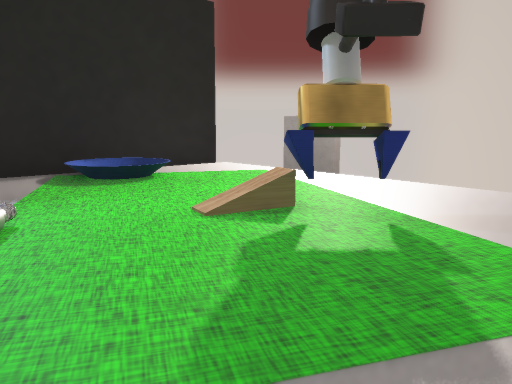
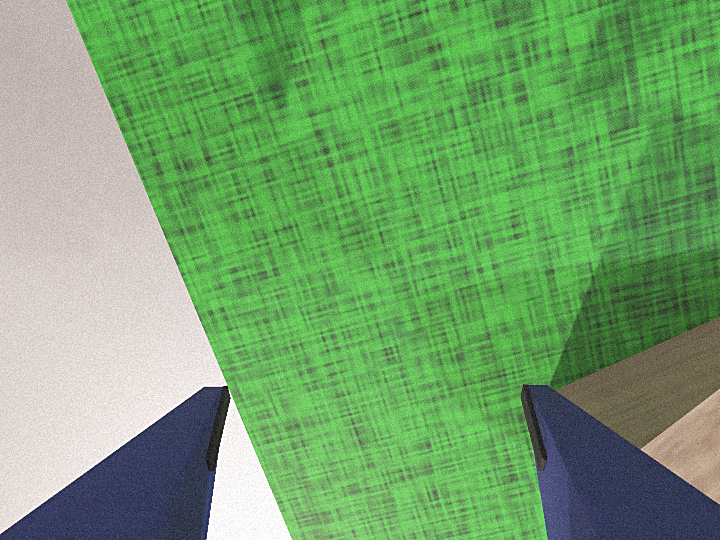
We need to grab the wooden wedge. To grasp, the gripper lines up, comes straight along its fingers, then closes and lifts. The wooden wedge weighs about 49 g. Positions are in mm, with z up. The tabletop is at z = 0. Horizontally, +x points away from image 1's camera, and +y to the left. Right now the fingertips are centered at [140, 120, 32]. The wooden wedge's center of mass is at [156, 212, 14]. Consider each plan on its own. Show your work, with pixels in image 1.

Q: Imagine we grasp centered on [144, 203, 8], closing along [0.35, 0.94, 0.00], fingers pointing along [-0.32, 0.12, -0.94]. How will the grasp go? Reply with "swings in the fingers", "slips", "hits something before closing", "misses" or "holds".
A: Open fingertips: [236, 198] and [297, 203]
Their height above the table: 8 mm
Way in: a finger hits the wooden wedge at [238, 185].
Answer: hits something before closing

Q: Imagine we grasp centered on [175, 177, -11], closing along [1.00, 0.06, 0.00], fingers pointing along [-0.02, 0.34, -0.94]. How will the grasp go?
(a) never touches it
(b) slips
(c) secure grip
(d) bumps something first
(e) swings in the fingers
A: Open fingertips: [284, 206] and [293, 219]
Their height above the table: -11 mm
Way in: a finger hits the table at [299, 209].
Answer: d

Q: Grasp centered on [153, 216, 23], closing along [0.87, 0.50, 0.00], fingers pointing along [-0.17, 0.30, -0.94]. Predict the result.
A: Open fingertips: [238, 182] and [270, 190]
Their height above the table: 23 mm
Way in: clear.
The fingers overlap it by 5 mm from their tips.
Width at the pads: 35 mm
Once gripped, the pads press on it head-on.
Weight: about 49 g
Center of mass: [257, 194]
The pads can hold that.
Answer: It's held firmly, and lifts cleanly.

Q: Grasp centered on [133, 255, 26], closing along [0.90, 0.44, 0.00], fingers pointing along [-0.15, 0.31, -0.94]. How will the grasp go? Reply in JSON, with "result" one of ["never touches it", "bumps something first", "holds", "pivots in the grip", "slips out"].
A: Open fingertips: [204, 181] and [228, 190]
Their height above the table: 26 mm
Way in: clear.
Between the pads: nothing. They close 17 mm short of it.
Answer: {"result": "never touches it"}

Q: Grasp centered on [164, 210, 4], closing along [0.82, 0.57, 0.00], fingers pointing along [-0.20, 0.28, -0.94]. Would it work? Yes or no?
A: Open fingertips: [242, 196] and [279, 206]
Their height above the table: 4 mm
Way in: clear.
The fingers overlap it by 33 mm from their tips.
Width at the pads: 35 mm
Once gripped, the pads press on it head-on.
Weight: about 49 g
Center of mass: [257, 194]
The pads can hold that.
Answer: Yes
